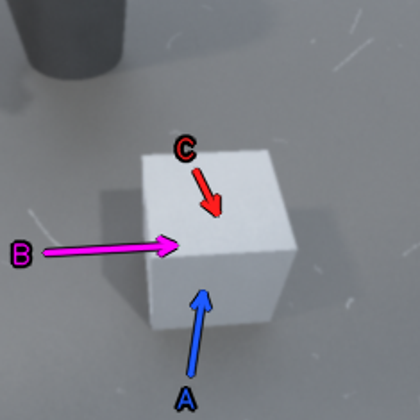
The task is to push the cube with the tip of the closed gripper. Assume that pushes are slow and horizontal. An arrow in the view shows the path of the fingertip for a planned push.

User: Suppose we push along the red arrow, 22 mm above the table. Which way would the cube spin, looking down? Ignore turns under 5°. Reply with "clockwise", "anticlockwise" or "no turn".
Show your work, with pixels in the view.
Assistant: The push goes from (196, 171) to (216, 213).
In the view, it goes mostly down.
The center of mass is at (208, 241).
The push's line passes right of the center of mass.
Pushing down, right of the center of mass, turns it clockwise.
Answer: clockwise
